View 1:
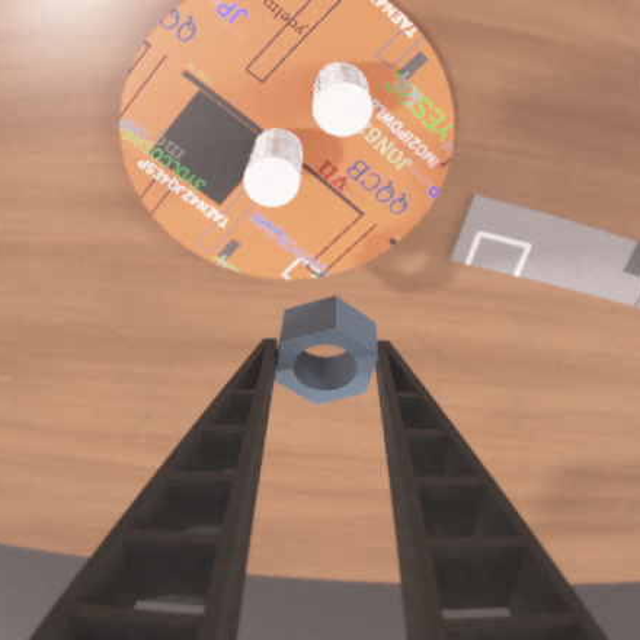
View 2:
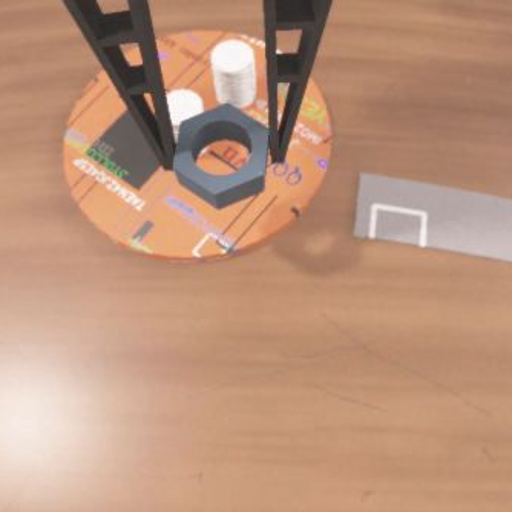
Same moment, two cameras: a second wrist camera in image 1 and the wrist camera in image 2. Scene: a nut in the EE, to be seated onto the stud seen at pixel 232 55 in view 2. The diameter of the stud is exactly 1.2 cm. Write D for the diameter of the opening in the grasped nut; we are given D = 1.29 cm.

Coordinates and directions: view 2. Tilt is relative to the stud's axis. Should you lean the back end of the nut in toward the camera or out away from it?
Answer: away

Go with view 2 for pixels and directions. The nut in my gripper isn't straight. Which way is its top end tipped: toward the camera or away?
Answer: Toward the camera.

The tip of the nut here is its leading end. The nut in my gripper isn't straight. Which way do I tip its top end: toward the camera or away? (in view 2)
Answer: Away from the camera.

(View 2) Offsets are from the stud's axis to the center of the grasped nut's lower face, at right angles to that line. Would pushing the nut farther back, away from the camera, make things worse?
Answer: No

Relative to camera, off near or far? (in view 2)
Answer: Near

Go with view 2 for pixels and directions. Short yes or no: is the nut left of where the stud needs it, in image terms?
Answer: Yes

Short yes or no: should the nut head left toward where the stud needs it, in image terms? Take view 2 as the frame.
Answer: No
